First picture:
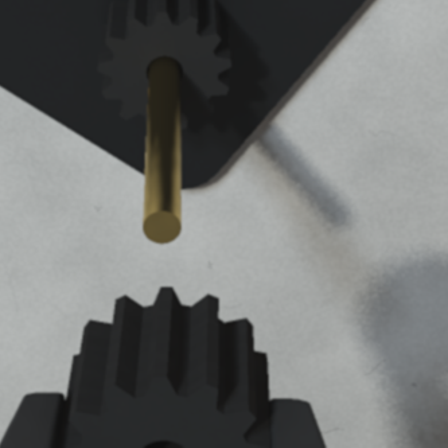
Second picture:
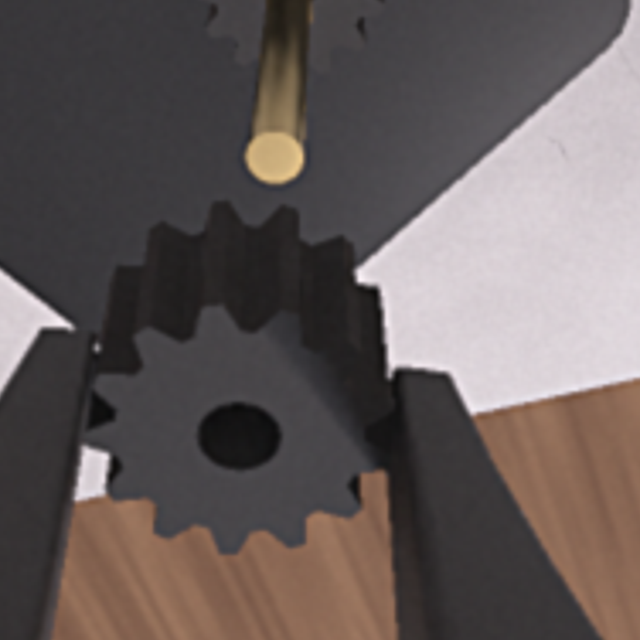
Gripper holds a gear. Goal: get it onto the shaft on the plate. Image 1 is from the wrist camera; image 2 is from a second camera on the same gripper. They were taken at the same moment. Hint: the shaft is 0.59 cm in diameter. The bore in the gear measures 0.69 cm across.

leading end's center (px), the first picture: (170, 368)
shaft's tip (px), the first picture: (162, 227)
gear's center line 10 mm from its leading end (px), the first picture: (166, 423)
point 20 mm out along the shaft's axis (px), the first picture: (160, 311)
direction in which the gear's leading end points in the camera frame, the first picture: [0.02, -0.37, 0.93]
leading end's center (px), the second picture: (243, 324)
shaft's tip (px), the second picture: (274, 157)
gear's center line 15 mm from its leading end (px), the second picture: (239, 423)
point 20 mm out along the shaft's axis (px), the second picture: (266, 249)
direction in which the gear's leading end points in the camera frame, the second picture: [0.03, -0.57, 0.82]
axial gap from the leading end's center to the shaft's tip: 32.5 mm
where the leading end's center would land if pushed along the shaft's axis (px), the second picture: (260, 162)
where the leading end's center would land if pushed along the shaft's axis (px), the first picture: (171, 223)
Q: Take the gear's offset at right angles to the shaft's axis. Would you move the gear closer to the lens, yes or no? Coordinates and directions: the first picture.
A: No
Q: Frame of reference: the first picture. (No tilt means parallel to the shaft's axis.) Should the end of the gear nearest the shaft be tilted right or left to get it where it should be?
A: left
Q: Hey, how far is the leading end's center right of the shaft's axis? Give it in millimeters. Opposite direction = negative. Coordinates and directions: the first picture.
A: 1.4
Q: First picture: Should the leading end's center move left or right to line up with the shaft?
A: left
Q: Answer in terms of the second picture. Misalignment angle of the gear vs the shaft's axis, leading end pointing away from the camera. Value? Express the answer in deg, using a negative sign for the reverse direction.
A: -1
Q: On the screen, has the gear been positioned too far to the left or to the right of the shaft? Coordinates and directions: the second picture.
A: It has been positioned too far to the left.
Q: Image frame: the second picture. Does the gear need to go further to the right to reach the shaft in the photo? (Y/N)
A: Y
